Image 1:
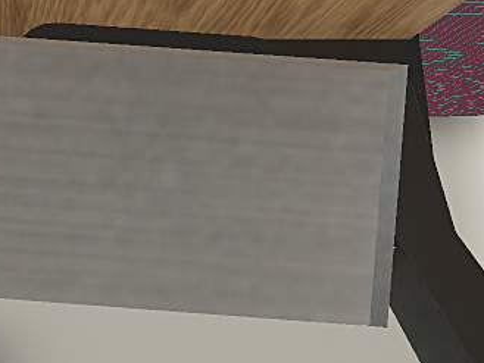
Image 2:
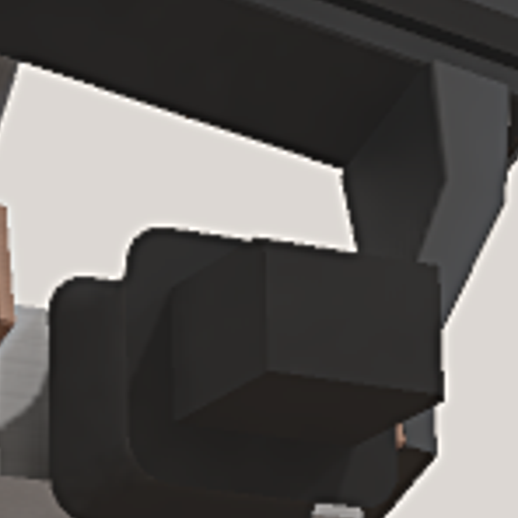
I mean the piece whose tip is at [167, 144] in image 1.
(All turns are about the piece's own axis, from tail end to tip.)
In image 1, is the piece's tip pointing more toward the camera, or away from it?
away

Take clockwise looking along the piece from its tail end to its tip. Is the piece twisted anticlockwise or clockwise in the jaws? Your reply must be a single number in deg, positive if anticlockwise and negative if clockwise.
-9

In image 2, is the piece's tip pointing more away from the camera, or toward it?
toward
